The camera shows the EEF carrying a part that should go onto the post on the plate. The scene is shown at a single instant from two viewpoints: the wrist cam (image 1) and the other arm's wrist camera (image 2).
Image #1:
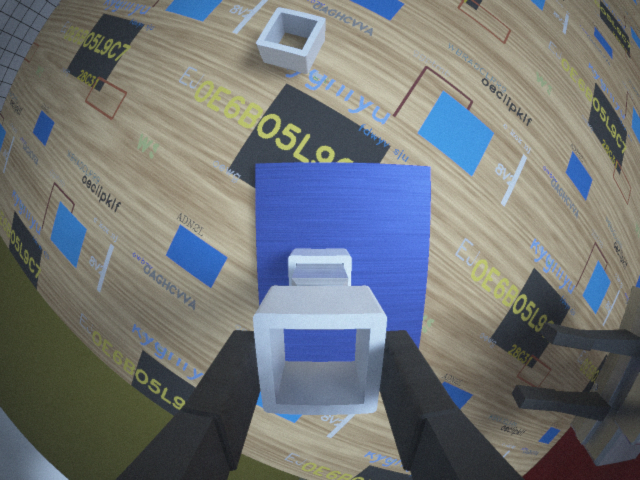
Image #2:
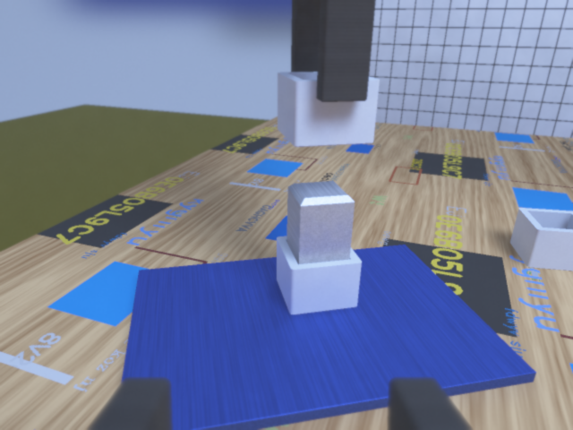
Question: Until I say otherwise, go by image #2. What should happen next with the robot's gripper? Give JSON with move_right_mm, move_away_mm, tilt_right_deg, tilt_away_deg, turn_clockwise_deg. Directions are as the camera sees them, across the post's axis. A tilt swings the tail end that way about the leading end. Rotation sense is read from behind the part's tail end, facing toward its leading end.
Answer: {"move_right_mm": 0.1, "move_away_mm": 0.0, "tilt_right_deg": 0, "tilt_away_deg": 0, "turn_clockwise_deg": 0}
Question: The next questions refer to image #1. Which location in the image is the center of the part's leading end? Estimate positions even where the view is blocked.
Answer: x=320, y=331
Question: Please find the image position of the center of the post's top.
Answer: x=319, y=306
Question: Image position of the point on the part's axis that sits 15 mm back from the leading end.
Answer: x=320, y=358
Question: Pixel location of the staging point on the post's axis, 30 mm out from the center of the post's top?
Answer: x=320, y=347
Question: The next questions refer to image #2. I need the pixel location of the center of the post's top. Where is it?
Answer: x=320, y=189
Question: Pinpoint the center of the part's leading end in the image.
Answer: x=322, y=135
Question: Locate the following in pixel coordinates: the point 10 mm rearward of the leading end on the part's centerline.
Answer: x=324, y=107
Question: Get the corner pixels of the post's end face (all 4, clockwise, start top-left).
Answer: x=294, y=183, x=333, y=180, x=348, y=195, x=304, y=198
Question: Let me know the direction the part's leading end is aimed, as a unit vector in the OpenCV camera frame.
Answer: [-0.01, 0.91, 0.42]
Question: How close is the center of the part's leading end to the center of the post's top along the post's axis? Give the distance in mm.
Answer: 20.2 mm
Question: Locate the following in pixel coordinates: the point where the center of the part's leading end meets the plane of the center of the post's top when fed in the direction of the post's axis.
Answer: x=319, y=189
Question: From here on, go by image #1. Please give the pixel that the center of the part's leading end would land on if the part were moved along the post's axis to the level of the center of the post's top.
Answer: x=319, y=306
